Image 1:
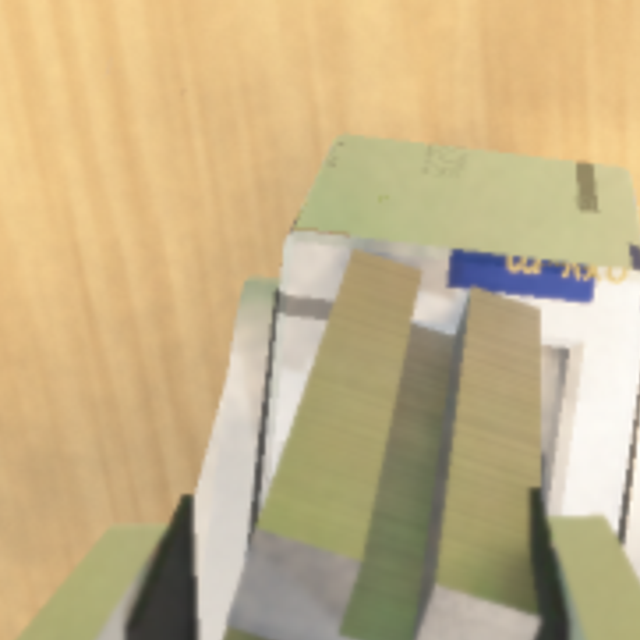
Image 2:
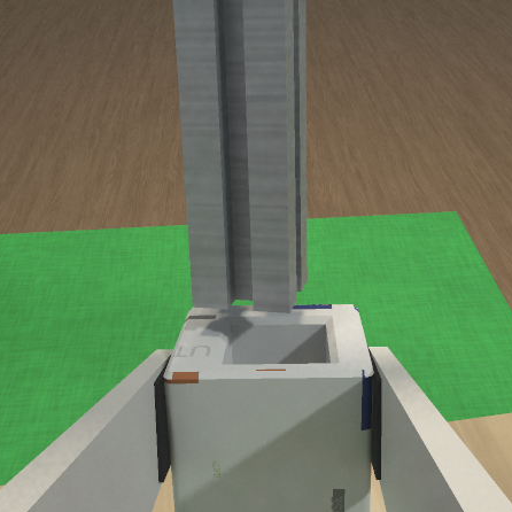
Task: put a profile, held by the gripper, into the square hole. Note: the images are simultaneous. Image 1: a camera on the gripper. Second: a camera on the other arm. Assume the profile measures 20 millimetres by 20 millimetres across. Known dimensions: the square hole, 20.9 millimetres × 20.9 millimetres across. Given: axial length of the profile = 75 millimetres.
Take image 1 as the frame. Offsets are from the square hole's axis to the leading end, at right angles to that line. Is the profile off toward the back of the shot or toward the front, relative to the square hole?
Toward the front
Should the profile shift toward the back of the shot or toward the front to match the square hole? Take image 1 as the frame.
Toward the back
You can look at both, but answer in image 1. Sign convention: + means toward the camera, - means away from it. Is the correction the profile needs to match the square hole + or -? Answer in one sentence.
The correction is -.
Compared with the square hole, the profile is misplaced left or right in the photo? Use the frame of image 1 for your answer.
Left
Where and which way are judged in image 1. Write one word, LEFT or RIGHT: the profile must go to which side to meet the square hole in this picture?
RIGHT
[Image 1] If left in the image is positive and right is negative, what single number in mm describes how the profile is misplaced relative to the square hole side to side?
+5.4 mm
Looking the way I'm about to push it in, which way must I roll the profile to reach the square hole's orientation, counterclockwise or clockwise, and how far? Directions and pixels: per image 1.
Counterclockwise, 11°.
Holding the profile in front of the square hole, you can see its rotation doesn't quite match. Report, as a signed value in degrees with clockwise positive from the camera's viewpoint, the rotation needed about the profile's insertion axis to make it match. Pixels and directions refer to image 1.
-11 degrees
